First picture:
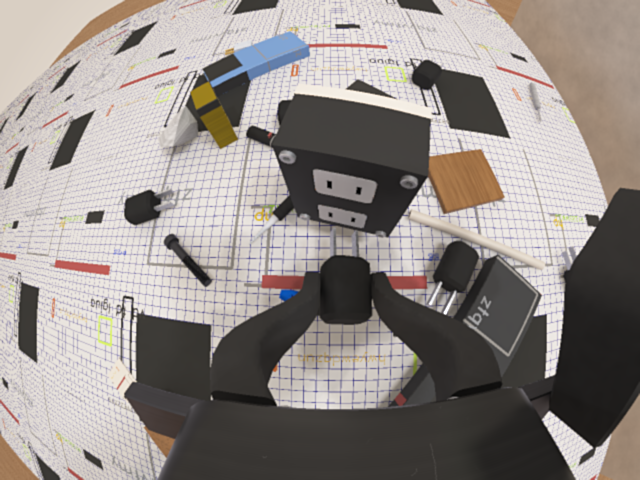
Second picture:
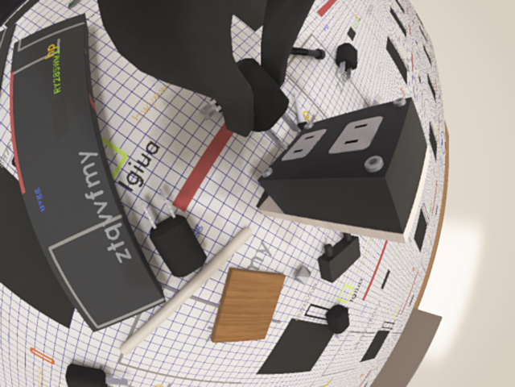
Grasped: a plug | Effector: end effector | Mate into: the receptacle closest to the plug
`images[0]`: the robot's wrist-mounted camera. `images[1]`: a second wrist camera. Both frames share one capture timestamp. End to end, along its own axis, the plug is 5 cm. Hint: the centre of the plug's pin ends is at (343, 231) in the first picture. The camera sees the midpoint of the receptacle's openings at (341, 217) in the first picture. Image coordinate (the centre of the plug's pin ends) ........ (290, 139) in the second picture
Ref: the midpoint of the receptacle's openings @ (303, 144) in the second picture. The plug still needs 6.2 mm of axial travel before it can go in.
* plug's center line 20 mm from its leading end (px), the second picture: (268, 114)
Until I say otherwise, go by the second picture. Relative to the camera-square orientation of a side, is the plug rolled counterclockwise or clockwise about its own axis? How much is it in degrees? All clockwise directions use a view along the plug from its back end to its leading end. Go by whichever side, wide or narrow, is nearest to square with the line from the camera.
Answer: 20° counterclockwise
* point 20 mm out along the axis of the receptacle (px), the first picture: (333, 252)
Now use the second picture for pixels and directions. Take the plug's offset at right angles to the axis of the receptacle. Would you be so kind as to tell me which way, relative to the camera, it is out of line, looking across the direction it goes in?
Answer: Away from the camera
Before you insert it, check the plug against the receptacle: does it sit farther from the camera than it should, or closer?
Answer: Farther
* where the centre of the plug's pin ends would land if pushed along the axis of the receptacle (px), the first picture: (346, 221)
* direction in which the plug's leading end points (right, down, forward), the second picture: [0.63, 0.49, 0.60]
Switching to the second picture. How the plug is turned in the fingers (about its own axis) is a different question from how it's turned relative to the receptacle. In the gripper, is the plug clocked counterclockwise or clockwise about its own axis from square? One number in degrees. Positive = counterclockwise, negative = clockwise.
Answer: -15
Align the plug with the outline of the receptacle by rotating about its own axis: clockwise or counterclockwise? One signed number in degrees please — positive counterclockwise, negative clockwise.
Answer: 16
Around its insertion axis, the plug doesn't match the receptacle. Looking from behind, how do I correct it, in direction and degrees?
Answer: Counter-clockwise by 16°
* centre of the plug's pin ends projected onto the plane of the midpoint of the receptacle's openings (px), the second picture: (296, 148)
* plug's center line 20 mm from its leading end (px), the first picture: (344, 265)
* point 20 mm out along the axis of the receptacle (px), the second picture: (283, 115)
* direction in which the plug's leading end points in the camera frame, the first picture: [0.01, -0.90, 0.44]
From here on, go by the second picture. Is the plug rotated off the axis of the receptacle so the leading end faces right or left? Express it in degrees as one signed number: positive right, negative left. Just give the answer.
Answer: 4
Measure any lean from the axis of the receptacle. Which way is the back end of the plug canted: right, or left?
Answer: It's canted left.
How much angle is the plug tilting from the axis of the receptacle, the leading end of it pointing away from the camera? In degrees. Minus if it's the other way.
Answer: 17
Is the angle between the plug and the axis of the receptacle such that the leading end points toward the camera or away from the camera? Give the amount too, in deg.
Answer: 17° away
